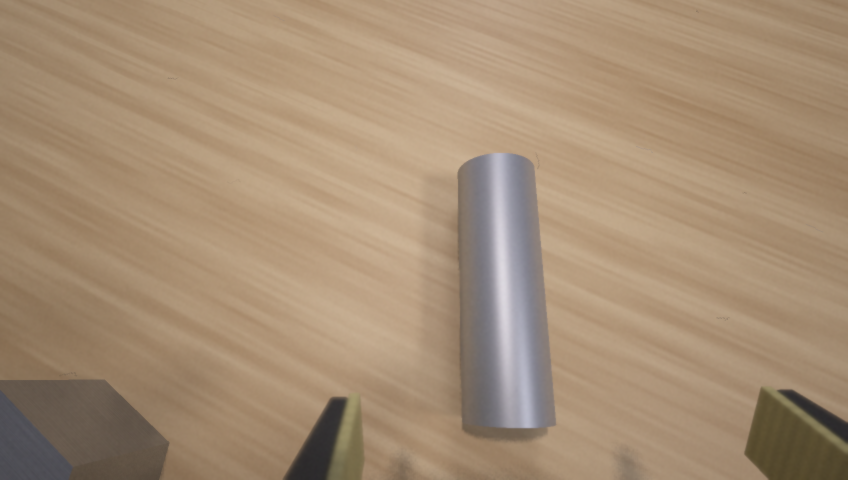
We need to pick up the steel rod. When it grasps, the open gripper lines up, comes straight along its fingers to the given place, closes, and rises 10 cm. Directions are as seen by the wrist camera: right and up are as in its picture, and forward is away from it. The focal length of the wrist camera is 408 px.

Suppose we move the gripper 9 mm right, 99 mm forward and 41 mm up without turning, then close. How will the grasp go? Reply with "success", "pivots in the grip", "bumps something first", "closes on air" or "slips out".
success
